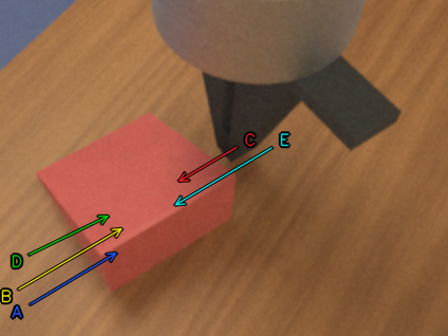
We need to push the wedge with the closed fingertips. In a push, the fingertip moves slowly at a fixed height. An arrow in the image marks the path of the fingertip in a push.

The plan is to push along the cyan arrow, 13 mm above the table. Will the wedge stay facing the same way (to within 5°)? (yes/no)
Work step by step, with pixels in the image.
The push goes from (271, 147) to (175, 204).
In the image, it goes mostly left.
The center of mass is at (141, 198).
The push's line passes below the center of mass.
Pushing left, below the center of mass, turns it clockwise.
Answer: no
